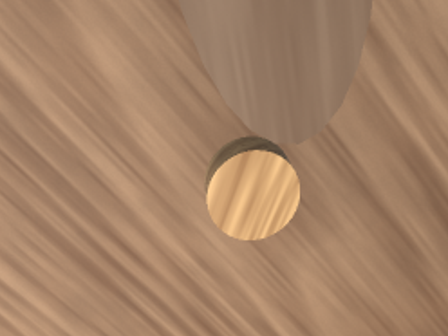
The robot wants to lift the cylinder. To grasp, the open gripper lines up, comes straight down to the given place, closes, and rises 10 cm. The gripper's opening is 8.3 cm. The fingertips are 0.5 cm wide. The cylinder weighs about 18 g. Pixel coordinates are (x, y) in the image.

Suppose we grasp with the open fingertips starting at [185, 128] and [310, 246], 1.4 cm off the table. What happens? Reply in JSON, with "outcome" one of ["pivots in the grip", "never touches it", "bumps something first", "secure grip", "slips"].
{"outcome": "secure grip"}
